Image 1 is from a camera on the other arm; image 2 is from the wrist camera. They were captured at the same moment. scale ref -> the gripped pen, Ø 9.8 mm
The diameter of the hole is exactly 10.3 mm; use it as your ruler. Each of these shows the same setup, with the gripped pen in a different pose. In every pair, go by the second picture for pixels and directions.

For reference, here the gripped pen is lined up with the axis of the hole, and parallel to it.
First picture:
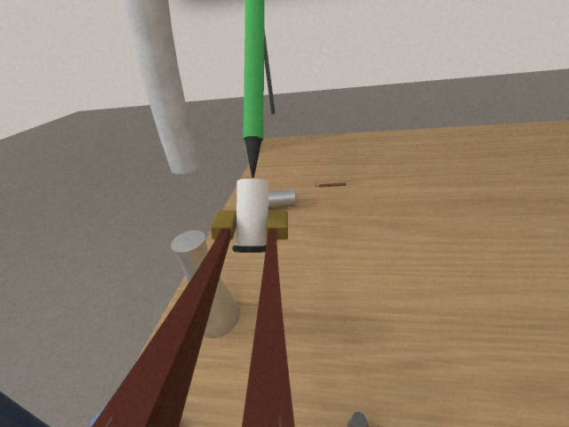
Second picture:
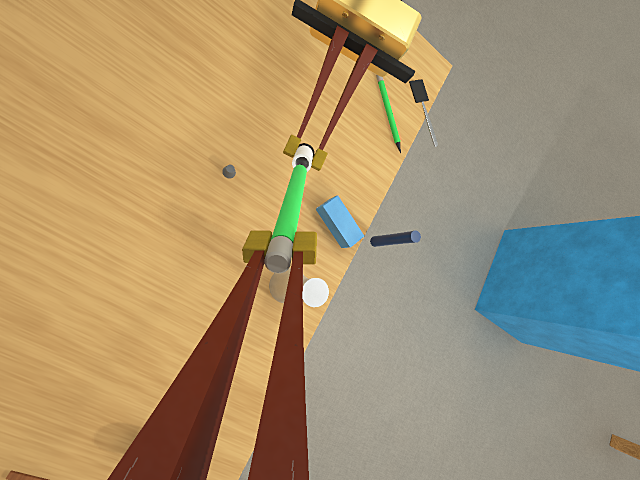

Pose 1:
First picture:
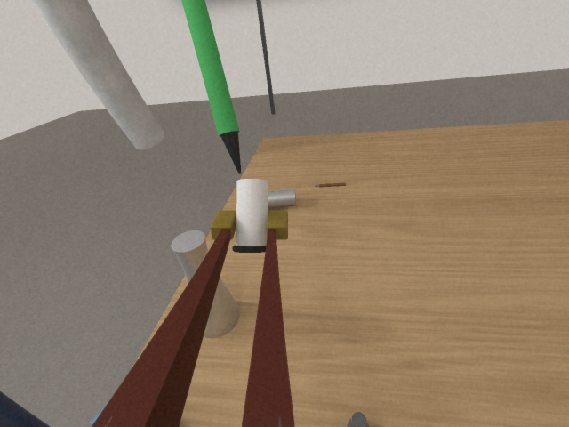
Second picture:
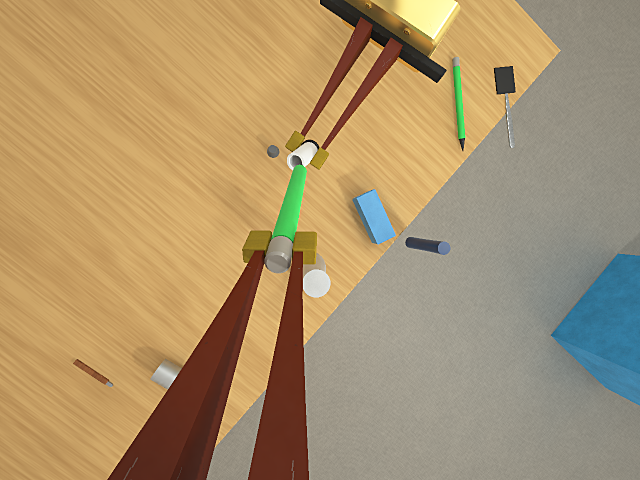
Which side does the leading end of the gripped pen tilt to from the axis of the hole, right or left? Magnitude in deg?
19 deg left
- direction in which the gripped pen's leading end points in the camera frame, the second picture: [0.01, -0.46, 0.89]
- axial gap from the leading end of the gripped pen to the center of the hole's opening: 0.31 cm
